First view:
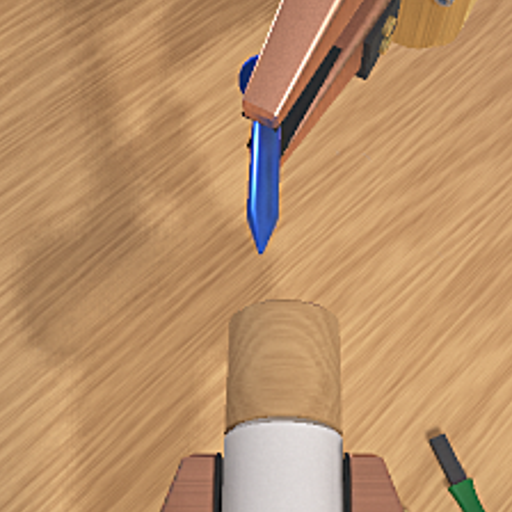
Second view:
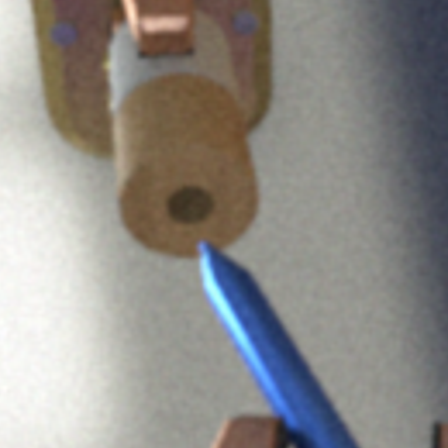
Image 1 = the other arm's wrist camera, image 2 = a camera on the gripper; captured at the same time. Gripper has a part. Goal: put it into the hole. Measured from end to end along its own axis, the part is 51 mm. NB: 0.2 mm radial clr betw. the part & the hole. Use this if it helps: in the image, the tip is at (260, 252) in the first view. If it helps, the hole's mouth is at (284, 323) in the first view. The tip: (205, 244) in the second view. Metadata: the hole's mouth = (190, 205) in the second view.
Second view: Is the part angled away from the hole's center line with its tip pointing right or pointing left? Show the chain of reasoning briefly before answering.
Tip at (205, 244)
30 mm back along its center line: (305, 413)
If it were straight, that would be at (232, 428)
The difference has a component of 74.7 px right
At about 10.13 px/mm, that's 74.7 / 10.13 = 7.4 mm
Its tail end leans asin(7.4 / 30) = 14° that way, so its tip points left
=> left
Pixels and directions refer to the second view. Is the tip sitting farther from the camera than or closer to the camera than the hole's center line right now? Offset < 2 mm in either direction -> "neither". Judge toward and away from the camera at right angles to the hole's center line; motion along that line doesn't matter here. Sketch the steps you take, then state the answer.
The second view: tip at (205, 244), hole at (190, 205)
The first view: tip at (260, 252), hole at (284, 323)
Let g be the gap along the axis, d the offset away from the second view's camera, and s the offset to the right in the second view
s ≈ 1.1 mm
In the second view it looks 4.8 mm out along the axis: 0.59 g + 0.81 d = 4.8
In the first view it looks 12.0 mm out along the axis: 0.9 g - 0.02 d - 0.43 s = 12.0
Solving: g = 13.8 mm, d = -4.1 mm
=> closer
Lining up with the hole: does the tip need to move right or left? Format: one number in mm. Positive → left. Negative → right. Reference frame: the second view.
1.1
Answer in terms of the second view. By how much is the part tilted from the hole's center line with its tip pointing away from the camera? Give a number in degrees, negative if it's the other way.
-1
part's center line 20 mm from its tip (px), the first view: (264, 175)
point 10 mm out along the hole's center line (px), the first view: (284, 269)
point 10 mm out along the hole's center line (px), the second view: (196, 253)
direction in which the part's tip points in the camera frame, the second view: [-0.46, -0.54, 0.71]
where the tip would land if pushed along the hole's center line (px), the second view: (195, 178)
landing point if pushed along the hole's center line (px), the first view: (259, 325)
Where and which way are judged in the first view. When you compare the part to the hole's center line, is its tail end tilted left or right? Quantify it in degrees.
1° right
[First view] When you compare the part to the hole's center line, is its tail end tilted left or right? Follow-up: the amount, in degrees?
1° right
